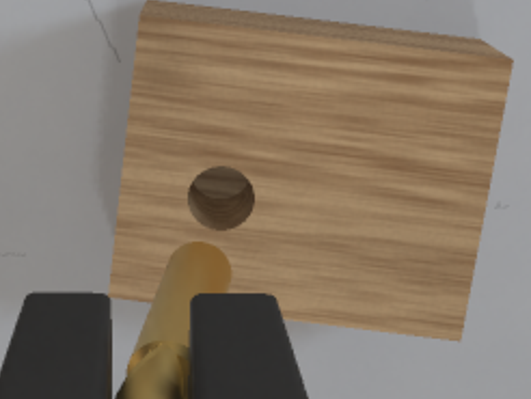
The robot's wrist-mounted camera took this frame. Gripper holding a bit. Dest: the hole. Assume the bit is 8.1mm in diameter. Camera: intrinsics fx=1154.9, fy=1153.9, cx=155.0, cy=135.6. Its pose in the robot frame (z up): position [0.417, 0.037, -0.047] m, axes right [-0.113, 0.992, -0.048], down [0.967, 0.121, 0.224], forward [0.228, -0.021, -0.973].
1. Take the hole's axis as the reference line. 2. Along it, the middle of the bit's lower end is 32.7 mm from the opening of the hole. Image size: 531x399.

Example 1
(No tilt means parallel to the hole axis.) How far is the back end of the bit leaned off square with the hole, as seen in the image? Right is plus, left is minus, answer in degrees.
-6°
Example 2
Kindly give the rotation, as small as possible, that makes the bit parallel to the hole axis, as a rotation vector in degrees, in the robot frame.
[-5, -1, 0]
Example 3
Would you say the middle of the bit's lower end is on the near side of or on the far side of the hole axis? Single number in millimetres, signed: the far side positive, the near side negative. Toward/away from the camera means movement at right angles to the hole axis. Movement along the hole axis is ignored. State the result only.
-0.1
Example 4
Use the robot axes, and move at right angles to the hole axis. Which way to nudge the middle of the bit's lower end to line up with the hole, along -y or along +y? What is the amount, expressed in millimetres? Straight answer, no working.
2.9 mm +y
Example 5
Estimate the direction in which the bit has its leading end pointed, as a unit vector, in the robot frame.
[-0.02, 0.09, -1.00]
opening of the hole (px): (221, 198)
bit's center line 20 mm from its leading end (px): (179, 334)
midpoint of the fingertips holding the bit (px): (150, 383)
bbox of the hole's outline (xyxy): [187, 166, 254, 230]
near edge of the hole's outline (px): (221, 166)
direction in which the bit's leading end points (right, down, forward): [0.14, -0.24, 0.96]
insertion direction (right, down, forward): [0.05, -0.22, 0.97]
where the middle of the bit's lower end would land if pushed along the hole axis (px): (202, 197)
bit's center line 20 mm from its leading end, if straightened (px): (197, 333)
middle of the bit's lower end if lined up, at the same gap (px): (223, 271)
